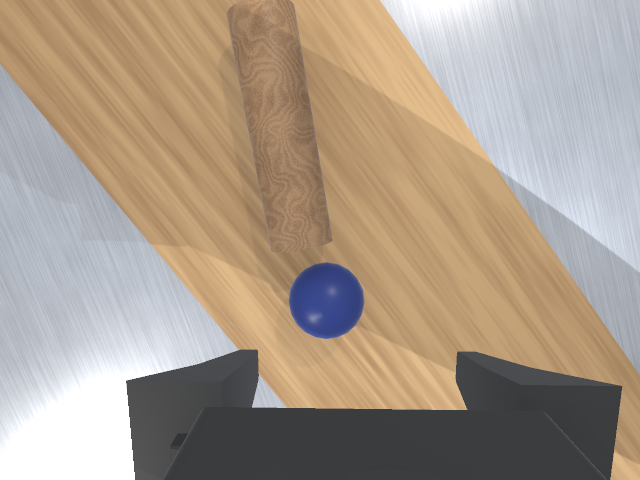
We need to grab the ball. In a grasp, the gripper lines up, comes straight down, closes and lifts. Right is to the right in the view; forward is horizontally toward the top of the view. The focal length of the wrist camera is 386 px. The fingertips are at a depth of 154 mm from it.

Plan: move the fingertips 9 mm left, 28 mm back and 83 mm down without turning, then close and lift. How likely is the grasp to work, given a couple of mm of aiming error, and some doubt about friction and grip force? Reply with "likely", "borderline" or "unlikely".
unlikely

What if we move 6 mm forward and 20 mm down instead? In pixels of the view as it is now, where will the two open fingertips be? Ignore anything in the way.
[266, 330] and [442, 332]

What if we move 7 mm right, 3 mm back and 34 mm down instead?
[286, 337] and [448, 338]

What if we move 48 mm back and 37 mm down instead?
[273, 416] and [427, 418]

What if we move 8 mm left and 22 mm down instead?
[249, 340] and [422, 342]
